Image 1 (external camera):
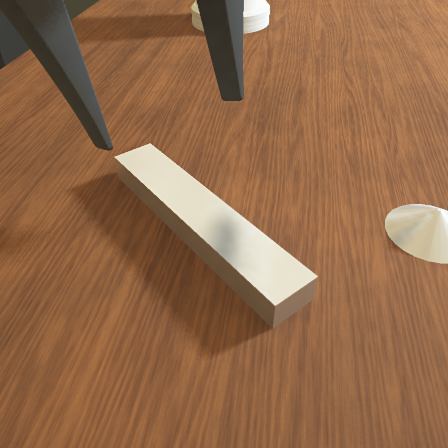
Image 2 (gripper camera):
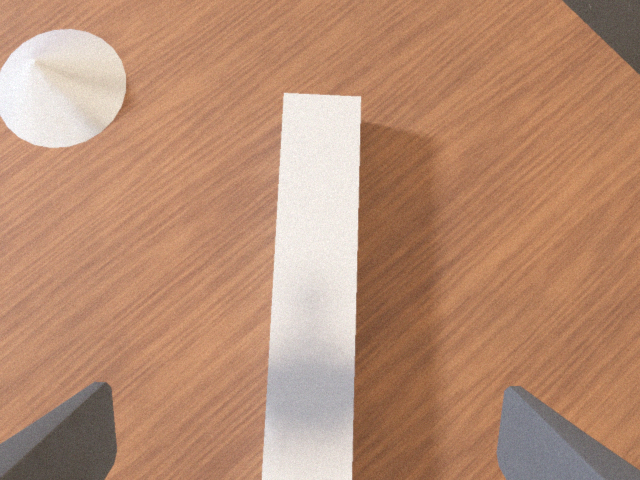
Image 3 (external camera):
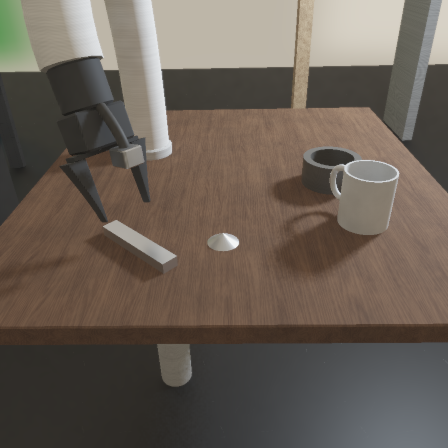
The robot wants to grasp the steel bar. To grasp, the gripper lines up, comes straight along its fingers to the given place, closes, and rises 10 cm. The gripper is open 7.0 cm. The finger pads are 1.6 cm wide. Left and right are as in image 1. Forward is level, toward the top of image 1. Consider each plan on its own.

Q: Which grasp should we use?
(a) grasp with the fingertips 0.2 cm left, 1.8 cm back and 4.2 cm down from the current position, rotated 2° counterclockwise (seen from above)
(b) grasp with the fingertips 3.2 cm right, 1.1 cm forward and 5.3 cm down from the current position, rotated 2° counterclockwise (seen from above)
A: (a)

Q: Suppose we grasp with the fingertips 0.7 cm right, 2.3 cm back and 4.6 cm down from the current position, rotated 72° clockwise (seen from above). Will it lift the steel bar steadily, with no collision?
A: No

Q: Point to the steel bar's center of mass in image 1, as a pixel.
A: (199, 218)

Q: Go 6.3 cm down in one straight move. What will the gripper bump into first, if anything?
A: The table

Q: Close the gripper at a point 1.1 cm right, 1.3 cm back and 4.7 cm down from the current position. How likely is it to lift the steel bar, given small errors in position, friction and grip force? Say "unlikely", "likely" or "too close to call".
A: likely

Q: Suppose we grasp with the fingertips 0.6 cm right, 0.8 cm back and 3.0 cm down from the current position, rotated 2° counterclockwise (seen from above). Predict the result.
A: The fingers miss it, and close on air.
